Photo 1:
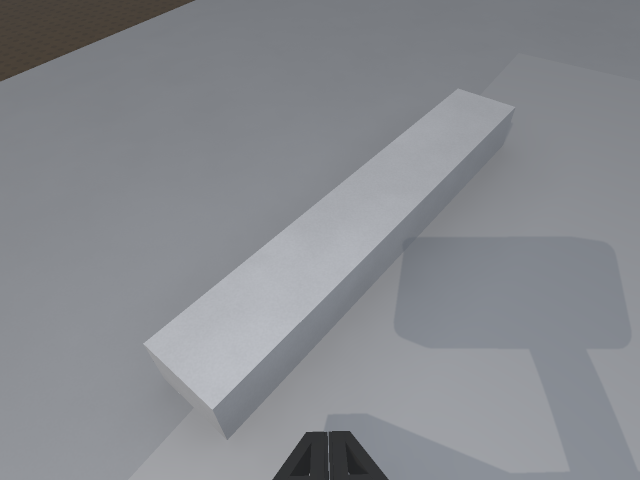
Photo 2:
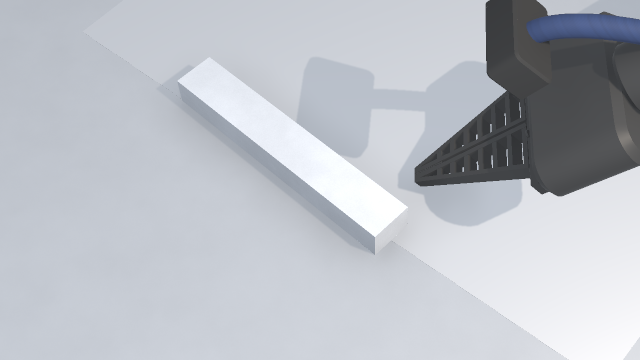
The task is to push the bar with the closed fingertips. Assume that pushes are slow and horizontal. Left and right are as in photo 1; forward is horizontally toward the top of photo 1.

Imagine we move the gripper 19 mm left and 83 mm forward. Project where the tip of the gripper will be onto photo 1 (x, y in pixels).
(278, 231)

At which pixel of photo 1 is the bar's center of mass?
(374, 216)

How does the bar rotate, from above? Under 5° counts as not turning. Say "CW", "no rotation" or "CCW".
CW

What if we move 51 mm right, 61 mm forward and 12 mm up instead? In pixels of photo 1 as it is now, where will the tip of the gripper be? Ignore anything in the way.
(470, 249)

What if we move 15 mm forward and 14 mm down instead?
(328, 410)
